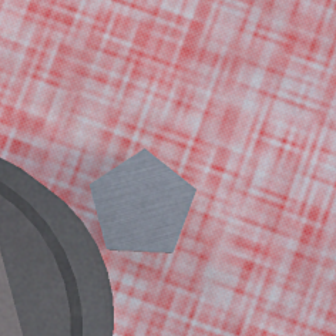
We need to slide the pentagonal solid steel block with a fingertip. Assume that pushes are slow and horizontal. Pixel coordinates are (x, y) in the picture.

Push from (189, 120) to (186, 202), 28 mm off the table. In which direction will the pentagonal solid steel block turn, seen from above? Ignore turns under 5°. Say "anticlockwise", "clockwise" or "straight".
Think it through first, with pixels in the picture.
In the picture, it goes mostly down.
The center of mass is at (142, 207).
The push's line passes right of the center of mass.
Pushing down, right of the center of mass, turns it clockwise.
Answer: clockwise
